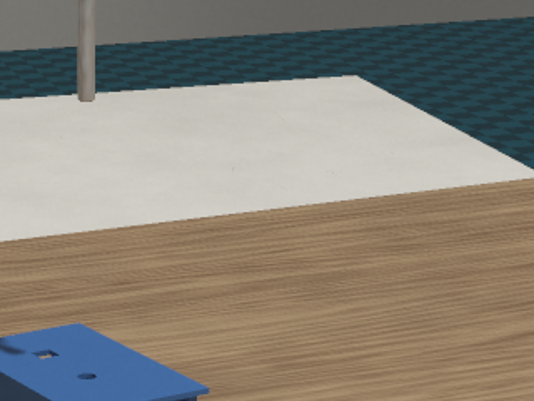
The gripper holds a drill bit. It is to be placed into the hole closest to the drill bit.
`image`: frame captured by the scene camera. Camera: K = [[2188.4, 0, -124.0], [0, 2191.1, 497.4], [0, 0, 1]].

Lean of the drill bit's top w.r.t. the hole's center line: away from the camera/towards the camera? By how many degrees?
0 deg
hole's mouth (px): (86, 376)
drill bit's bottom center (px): (86, 100)
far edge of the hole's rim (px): (86, 373)
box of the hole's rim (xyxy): [77, 373, 96, 379]
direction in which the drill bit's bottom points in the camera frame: [0.04, 0.93, 0.37]
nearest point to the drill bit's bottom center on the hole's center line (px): (86, 100)
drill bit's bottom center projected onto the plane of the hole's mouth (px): (86, 376)
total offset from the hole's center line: 0 mm
